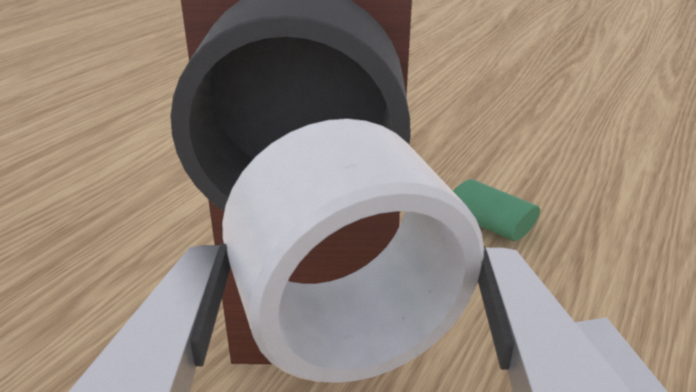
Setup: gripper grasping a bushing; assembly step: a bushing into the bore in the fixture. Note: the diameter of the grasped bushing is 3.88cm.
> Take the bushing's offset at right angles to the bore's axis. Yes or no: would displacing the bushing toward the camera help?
Yes
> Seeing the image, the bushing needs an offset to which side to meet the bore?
The left
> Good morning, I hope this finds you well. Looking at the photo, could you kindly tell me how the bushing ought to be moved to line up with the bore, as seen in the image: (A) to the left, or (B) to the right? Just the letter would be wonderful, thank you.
A
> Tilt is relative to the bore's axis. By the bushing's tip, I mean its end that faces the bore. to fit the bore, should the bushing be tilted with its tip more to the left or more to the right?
right
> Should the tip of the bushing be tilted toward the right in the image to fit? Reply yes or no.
yes
